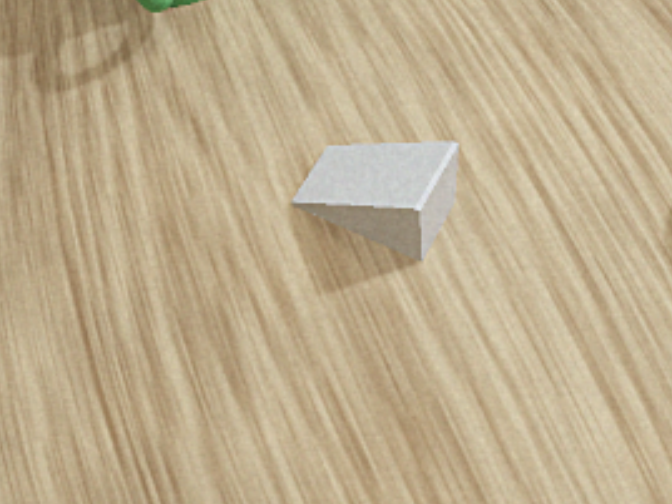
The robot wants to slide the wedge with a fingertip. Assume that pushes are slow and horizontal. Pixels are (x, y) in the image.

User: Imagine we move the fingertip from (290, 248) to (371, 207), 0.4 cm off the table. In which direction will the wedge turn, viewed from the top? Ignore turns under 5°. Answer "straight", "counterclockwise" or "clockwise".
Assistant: clockwise
